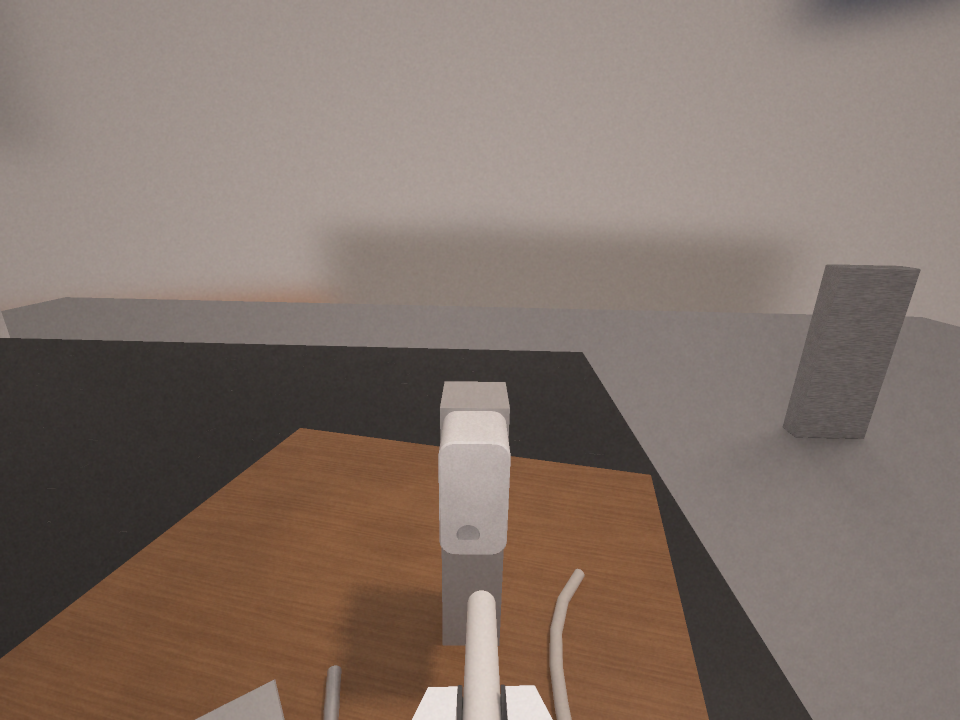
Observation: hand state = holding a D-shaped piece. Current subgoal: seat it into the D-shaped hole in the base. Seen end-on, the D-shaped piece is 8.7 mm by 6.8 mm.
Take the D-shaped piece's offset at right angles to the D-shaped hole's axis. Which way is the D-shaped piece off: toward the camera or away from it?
Toward the camera, 1 mm.
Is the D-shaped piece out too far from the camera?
No
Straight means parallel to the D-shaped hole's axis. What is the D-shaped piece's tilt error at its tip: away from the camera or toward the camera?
The tip is off by 15° away from the camera.
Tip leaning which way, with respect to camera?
Away from the camera.
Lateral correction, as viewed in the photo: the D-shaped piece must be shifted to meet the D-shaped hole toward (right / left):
Left
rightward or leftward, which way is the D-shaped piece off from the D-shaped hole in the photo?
rightward
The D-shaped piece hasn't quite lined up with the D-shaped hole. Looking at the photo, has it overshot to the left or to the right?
It has overshot to the right.
